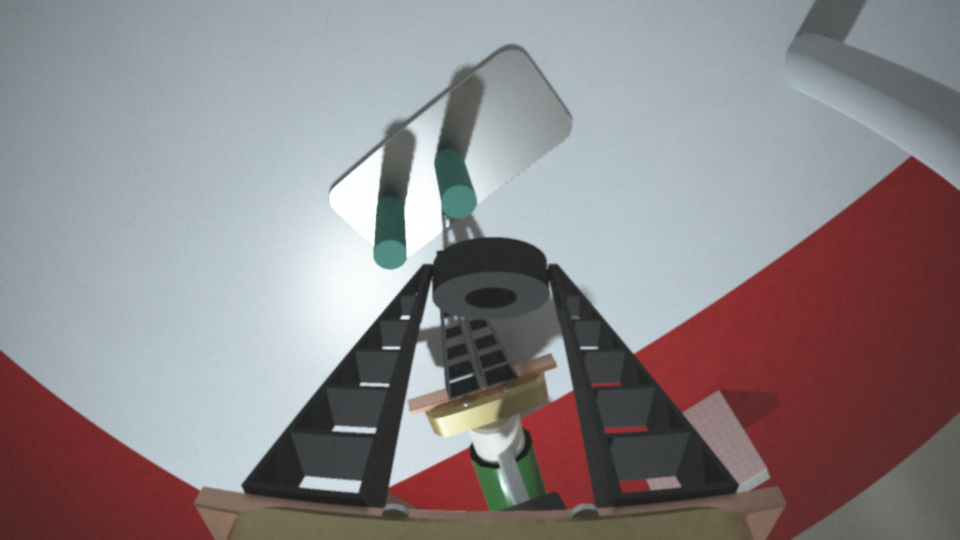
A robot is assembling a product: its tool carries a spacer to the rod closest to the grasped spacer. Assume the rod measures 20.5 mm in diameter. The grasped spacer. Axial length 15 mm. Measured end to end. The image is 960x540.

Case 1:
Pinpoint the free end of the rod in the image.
(459, 202)
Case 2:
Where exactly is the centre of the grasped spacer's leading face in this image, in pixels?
(489, 265)
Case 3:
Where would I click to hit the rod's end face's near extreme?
(454, 186)
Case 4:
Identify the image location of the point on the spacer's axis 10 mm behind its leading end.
(490, 287)
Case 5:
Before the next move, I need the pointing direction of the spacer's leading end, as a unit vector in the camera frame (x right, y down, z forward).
[-0.03, -0.89, 0.45]
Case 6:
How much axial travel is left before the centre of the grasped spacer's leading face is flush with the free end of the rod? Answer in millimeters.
82 mm
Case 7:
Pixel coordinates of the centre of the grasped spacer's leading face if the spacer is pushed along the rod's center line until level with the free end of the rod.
(464, 183)
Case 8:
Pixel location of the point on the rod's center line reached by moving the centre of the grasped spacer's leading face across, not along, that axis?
(481, 288)
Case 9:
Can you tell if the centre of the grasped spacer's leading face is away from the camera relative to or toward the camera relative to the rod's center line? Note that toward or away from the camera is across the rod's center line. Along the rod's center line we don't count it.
Toward
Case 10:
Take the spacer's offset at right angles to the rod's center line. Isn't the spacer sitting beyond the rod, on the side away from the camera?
No
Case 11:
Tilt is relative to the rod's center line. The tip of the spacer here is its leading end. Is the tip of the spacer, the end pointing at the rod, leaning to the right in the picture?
Yes
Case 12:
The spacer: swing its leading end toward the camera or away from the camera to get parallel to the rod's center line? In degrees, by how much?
Away, 27 degrees
